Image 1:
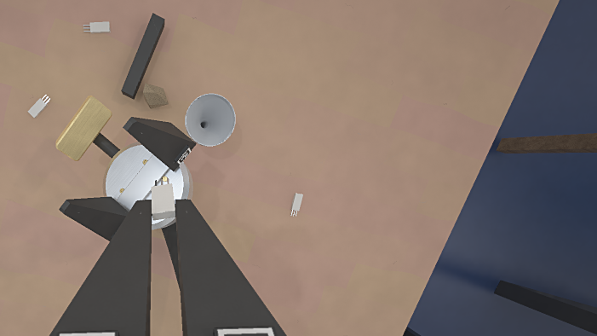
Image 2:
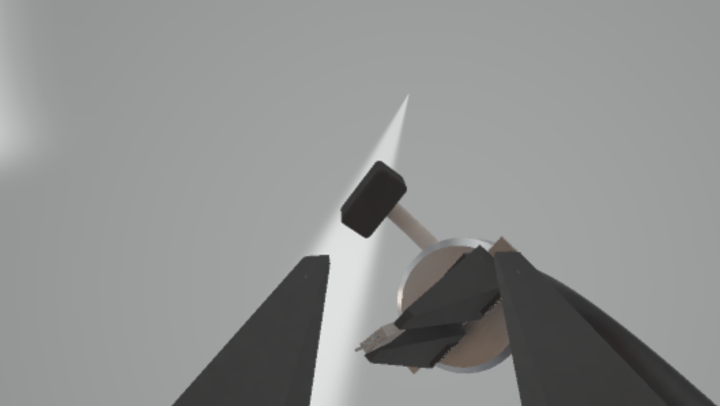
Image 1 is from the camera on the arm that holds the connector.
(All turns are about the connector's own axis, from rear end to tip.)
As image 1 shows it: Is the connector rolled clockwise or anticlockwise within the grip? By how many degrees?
Anticlockwise, 8°
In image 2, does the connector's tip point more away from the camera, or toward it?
Toward
